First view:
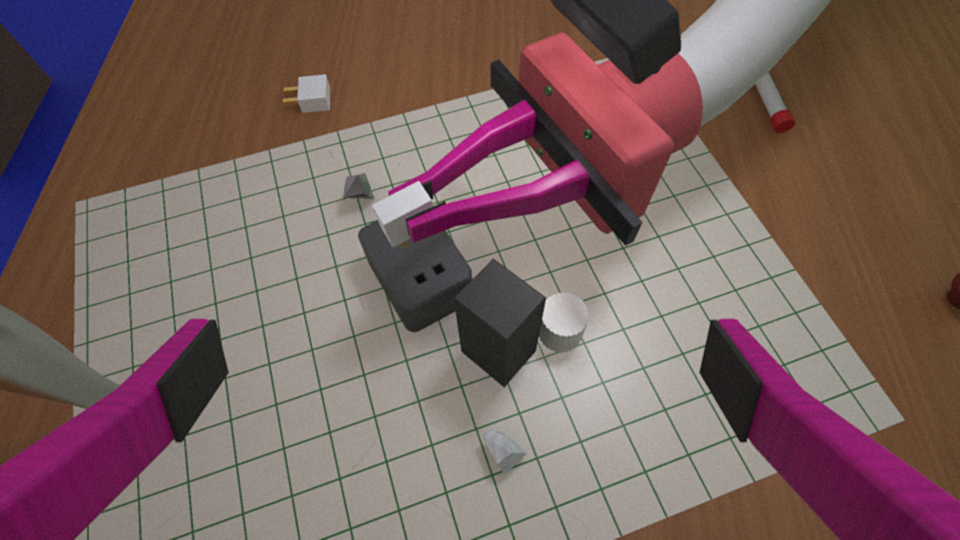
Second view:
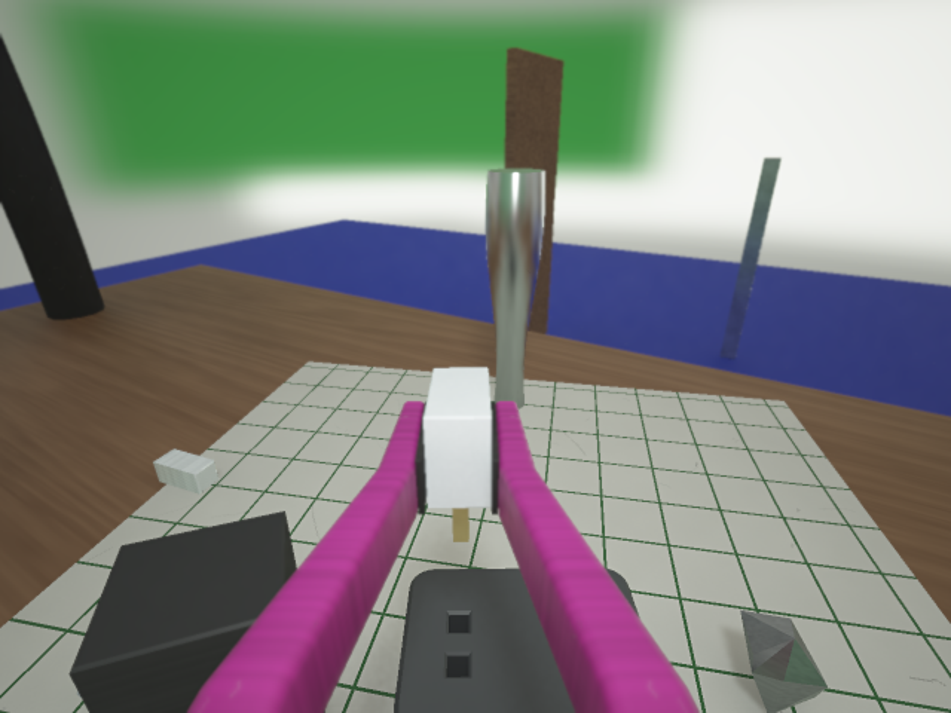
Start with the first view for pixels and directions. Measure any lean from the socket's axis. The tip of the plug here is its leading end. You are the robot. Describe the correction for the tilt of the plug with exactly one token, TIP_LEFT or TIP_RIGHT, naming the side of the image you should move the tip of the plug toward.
TIP_LEFT
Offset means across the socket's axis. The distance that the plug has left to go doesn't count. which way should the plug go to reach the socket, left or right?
right
